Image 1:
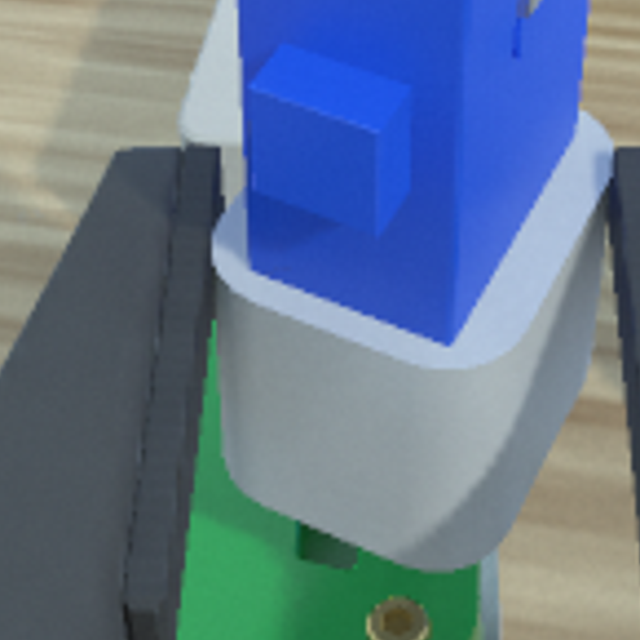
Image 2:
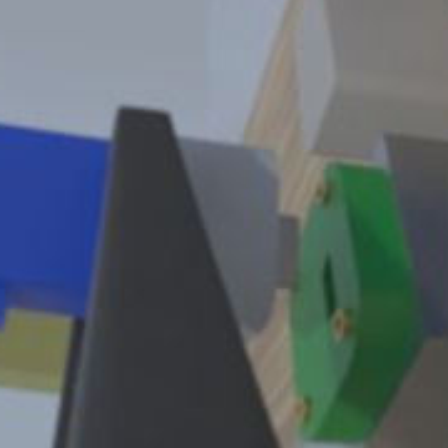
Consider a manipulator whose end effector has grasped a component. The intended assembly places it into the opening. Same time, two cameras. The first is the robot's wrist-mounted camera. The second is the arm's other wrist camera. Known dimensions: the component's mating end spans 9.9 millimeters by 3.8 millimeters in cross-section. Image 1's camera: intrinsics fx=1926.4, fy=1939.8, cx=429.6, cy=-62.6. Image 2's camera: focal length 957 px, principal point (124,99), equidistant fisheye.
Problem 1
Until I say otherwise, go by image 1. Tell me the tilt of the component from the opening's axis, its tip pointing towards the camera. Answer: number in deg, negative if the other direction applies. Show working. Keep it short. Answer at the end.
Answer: If it were straight, the component would be seen about 40° from end-on
It's seen about 37° from end-on
Its rear end leans 40 - 37 = 3° towards the camera, so its tip points away from the camera
So: -3
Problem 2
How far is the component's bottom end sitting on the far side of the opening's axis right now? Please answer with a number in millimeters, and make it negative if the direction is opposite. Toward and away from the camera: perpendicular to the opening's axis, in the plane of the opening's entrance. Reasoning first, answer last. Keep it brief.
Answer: Image 1: tip at (410,449), opening at (329,506)
Image 2: tip at (294,255), opening at (328,288)
Let g be the gap along the axis, d the offset away from image 1's camera, and s the offset to the right in image 1
s ≈ 6.0 mm
In image 1 it looks 3.0 mm out along the axis: 0.63 g + 0.78 d - 0.03 s = 3.0
In image 2 it looks 4.9 mm out along the axis: 0.96 g + 0.2 d - 0.18 s = 4.9
Solving: g = 6.5 mm, d = -1.1 mm
So: -1.1
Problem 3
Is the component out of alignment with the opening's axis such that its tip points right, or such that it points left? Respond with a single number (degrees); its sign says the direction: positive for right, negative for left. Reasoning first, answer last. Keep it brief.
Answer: Tip at (410,449)
30 mm back along its center line: (421,134)
If it were straight, that would be at (384,118)
The difference has a component of 33.7 px right
At about 16.62 px/mm, that's 33.7 / 16.62 = 2.0 mm
Its rear end leans asin(2.0 / 30) = 4° that way, so its tip points left
So: -4
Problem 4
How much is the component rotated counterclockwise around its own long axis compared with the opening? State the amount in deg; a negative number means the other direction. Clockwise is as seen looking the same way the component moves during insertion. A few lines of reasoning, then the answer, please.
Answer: Across its tip, its midline runs from (386,439) to (433,458)
Matched to the opening, that would run from (384,448) to (436,449)
So it's rolled about 25° clockwise
So: -25
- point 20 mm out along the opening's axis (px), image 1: (306,308)
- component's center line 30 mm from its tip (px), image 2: (65,226)
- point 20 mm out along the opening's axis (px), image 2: (183,273)
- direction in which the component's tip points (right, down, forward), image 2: [0.98, 0.15, 0.12]
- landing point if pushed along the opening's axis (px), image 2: (341,260)
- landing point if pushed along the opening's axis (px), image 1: (414,509)
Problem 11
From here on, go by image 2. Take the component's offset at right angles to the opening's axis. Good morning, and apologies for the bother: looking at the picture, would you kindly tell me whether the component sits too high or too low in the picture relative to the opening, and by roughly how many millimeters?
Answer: Too high, by 3.9 mm
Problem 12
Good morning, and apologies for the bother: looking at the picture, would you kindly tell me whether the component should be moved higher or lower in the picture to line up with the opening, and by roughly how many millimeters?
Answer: Lower, by 3.9 mm
